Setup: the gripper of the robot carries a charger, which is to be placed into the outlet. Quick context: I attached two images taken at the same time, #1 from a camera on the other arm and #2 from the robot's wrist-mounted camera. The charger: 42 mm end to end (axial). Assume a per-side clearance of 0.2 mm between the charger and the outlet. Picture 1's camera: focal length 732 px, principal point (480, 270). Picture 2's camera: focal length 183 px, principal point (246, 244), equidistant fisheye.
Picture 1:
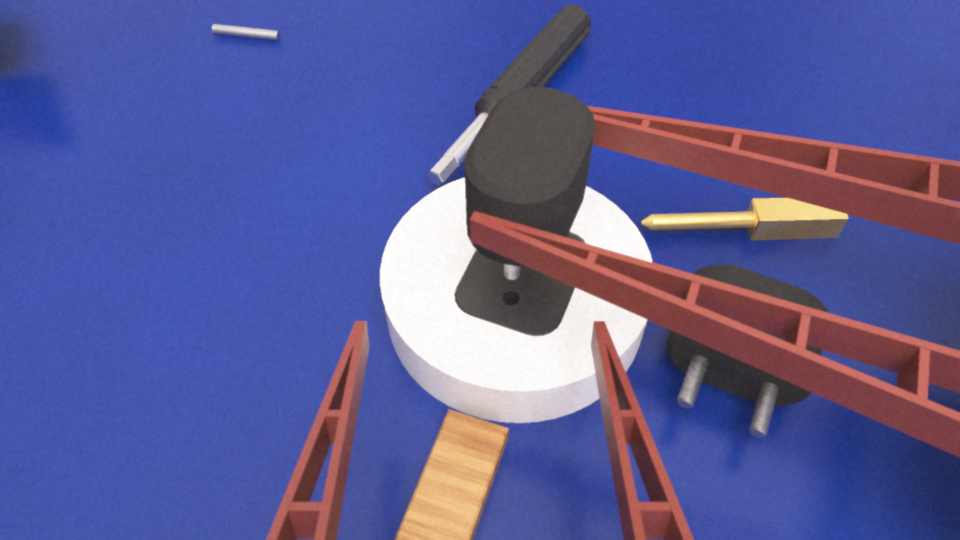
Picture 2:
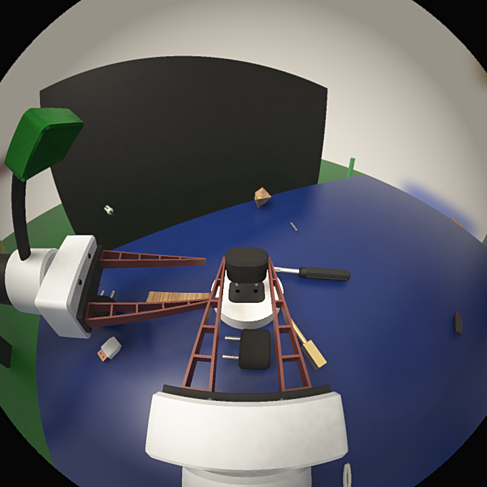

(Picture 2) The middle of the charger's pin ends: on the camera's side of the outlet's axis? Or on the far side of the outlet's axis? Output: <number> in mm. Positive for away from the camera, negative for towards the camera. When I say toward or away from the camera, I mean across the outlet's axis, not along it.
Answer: 0.0
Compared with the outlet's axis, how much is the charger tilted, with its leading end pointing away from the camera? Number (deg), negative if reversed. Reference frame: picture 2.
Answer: 0
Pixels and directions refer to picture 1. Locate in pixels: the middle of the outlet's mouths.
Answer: (522, 271)
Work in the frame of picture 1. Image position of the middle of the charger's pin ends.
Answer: (524, 248)
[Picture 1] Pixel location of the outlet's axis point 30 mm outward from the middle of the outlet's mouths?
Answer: (527, 201)
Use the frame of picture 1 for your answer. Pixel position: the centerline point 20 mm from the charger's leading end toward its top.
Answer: (527, 199)
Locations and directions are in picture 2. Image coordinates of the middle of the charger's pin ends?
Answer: (246, 284)
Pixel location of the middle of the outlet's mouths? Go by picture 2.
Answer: (246, 291)
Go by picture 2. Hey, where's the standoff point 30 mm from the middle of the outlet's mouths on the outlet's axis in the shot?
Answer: (246, 272)
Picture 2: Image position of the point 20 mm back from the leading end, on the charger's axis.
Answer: (246, 271)
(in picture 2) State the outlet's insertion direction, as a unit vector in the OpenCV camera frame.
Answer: [0.00, 0.79, 0.61]
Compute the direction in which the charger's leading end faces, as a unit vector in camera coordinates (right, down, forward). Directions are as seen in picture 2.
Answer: [0.00, 0.79, 0.61]
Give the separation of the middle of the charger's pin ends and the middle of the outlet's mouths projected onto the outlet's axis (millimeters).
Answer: 10.7
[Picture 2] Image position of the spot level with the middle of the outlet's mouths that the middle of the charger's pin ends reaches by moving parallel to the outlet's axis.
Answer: (246, 291)
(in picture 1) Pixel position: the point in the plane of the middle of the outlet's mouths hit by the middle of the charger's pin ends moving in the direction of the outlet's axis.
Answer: (522, 271)
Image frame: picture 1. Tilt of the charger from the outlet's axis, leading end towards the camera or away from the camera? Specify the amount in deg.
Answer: 0 degrees
